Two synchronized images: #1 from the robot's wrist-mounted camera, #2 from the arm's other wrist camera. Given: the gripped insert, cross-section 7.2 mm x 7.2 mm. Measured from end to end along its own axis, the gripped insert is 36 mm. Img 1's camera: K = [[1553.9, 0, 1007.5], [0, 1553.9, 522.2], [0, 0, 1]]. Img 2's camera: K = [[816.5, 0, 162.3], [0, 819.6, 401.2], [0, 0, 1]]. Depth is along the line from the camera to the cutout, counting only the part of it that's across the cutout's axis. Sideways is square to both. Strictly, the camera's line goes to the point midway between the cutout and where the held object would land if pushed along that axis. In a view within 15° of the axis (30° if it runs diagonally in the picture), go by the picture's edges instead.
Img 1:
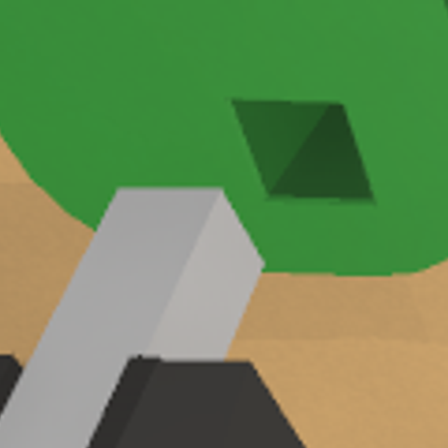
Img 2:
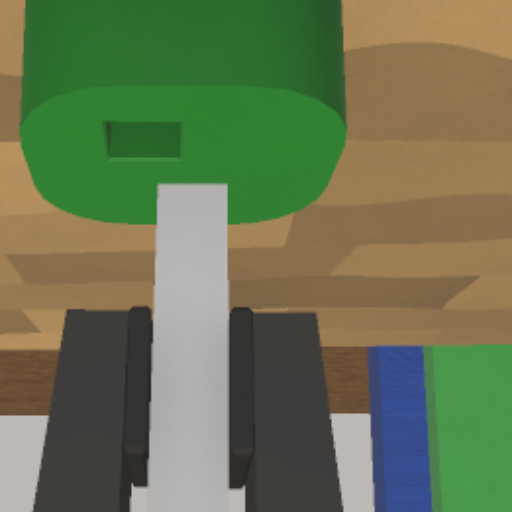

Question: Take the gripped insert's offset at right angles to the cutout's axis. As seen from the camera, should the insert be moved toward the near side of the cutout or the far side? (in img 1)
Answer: near
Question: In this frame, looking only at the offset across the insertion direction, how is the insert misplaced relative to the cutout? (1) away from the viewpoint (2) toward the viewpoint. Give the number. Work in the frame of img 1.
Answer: 1
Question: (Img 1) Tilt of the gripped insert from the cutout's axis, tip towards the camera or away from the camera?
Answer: towards
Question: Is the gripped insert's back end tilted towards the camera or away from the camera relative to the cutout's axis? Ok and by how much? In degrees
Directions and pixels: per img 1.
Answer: 6° away
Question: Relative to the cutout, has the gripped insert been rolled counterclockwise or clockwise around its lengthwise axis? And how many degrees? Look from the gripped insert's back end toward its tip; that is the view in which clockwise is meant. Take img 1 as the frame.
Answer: 2° counterclockwise
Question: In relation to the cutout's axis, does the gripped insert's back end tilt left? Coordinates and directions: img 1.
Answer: no
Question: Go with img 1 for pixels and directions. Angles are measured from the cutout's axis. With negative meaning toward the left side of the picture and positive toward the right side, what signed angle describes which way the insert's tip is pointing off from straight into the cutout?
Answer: -7°
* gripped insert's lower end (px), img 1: (193,227)
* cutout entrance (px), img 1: (302,153)
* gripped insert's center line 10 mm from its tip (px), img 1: (143,332)
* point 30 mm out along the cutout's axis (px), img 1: (118,424)
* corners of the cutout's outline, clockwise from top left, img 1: (228,101), (340,106), (372,202), (265,198)
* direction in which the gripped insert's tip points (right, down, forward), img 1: [0.03, -0.82, 0.57]
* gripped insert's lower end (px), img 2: (192,204)
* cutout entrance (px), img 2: (144,142)
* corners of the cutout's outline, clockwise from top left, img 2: (105,123), (181,123), (180,160), (109,160)
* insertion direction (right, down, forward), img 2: [0.01, -0.98, 0.19]
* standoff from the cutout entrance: 7.9 mm
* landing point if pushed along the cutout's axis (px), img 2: (192,136)
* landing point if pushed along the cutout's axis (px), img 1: (237,166)
